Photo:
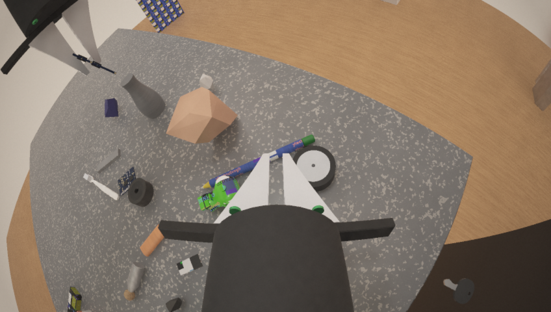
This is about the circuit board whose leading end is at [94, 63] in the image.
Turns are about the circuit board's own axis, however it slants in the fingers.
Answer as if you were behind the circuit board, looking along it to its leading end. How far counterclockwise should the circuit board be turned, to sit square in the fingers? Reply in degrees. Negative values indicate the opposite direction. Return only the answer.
24.4

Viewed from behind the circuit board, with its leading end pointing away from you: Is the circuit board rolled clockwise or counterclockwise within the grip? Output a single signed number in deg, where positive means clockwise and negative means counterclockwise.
24.4

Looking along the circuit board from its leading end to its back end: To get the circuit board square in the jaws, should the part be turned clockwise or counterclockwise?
clockwise
